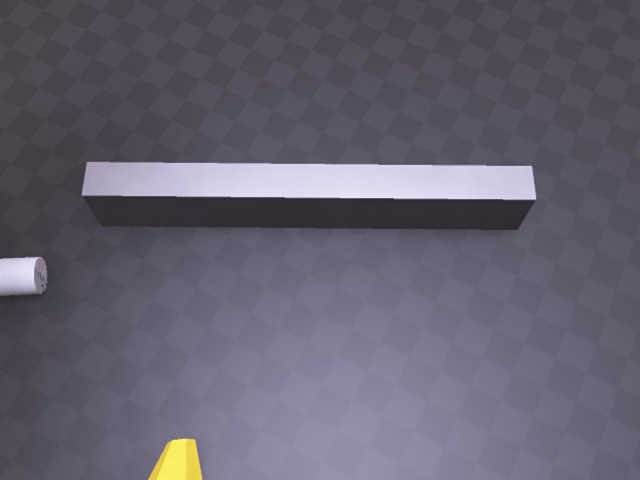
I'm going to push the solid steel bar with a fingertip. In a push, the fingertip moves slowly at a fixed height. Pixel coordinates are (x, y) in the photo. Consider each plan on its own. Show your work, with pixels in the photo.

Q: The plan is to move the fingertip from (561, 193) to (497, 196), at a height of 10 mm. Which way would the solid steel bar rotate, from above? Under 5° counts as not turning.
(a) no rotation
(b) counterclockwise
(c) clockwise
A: Center of mass: (309, 197)
Looking along the push, its line passes 1 mm left of the center of mass.
That leaves almost no lever to turn it.
Answer: a

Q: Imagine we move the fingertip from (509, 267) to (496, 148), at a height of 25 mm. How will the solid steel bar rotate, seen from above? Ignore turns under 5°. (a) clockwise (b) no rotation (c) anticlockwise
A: Center of mass: (309, 197)
Looking along the push, its line passes 83 mm right of the center of mass.
Pushing on the right turns it counterclockwise.
Answer: c
